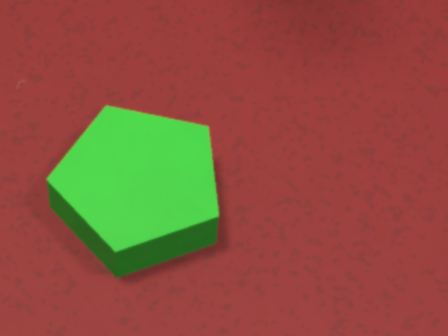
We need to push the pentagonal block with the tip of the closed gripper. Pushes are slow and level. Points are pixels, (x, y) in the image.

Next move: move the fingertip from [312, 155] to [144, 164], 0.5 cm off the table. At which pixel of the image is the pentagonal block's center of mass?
[139, 188]

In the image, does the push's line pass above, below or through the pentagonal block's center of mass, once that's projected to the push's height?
Above it

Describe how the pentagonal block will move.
It slides, and turns counterclockwise by about 35° (seen from above).
